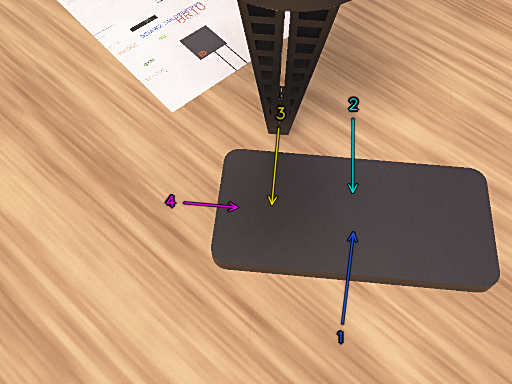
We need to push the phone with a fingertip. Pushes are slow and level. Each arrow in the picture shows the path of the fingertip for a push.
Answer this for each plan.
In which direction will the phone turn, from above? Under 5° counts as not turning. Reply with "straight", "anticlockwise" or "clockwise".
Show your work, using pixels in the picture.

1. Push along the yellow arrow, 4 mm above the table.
Center of mass: [352, 216]
Path: [278, 127] to [271, 204]
Looking along the push, its line passes 41 mm right of the center of mass.
Pushing on the right turns it counterclockwise.
Answer: anticlockwise
